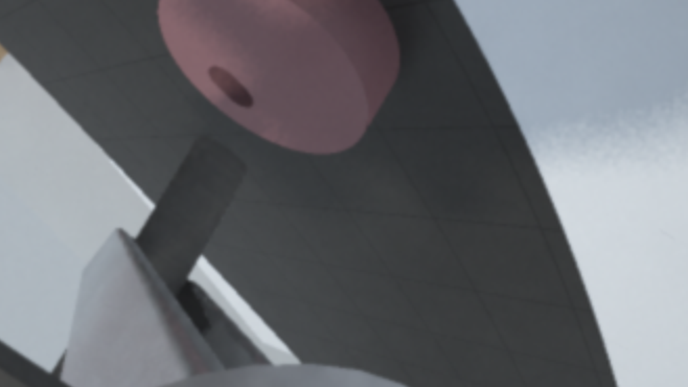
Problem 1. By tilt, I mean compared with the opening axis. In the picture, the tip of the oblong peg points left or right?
left

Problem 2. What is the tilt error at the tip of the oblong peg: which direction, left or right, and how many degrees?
Left, 6°

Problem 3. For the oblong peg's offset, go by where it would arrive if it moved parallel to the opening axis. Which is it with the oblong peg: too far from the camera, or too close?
Too close to the camera, 10 mm.

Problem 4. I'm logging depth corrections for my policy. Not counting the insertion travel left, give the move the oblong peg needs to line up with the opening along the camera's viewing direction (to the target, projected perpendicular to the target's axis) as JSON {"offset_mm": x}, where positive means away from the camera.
{"offset_mm": 10}

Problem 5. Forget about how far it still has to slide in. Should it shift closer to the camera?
No

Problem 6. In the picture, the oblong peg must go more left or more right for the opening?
More left

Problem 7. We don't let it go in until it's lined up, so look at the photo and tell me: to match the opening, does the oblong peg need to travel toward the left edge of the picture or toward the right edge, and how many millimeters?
Toward the left edge, 11 mm

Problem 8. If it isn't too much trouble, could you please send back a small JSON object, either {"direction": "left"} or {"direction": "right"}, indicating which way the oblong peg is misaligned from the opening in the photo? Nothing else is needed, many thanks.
{"direction": "right"}
